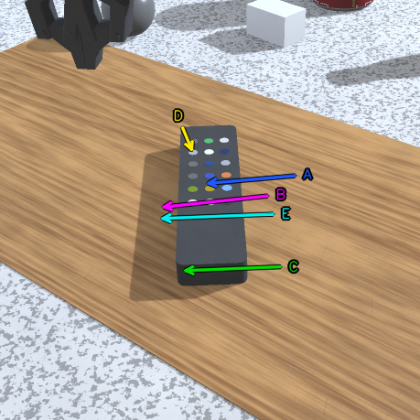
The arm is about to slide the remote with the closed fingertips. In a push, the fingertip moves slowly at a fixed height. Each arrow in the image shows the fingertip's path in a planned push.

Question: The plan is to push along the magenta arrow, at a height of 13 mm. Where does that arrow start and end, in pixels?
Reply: From (267, 195) to (164, 206)

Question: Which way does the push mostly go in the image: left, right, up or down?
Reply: left

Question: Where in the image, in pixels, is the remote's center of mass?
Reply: (210, 195)

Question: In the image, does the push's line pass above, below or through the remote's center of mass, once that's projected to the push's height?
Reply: Below it

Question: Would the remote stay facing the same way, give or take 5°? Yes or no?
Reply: No
